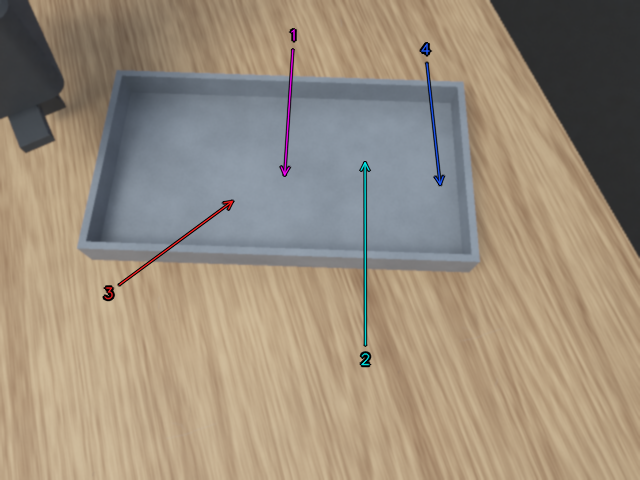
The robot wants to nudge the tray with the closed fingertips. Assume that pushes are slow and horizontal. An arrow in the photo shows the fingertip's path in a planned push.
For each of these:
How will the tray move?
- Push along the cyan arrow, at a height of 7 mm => It slides, and turns counterclockwise by about 30° (seen from above).
